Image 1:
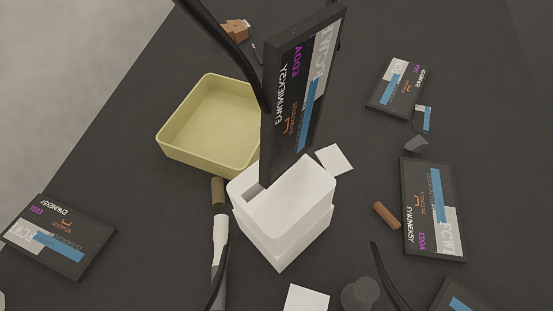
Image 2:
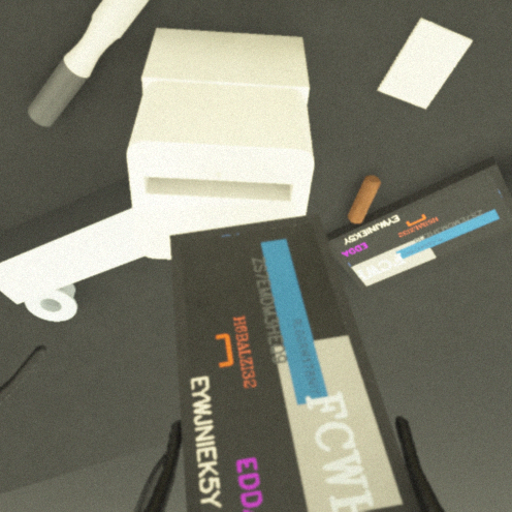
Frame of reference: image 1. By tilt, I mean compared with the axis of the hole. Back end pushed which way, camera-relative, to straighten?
Toward the camera.
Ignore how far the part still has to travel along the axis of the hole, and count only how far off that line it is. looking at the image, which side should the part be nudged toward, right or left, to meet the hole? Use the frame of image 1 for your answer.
left
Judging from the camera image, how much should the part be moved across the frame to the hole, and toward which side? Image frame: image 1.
13.2 mm toward the left
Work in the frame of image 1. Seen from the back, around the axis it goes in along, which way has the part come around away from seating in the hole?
Counterclockwise
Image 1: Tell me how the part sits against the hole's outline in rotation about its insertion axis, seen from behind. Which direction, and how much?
Counterclockwise, 7 degrees
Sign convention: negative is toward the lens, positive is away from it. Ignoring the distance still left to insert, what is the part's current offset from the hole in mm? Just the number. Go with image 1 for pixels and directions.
1.2
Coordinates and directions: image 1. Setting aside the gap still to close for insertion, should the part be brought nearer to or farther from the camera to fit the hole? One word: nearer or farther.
nearer
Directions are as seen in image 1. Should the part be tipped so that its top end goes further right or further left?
left
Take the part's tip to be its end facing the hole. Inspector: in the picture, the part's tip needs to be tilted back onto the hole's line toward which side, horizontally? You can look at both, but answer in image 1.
Right
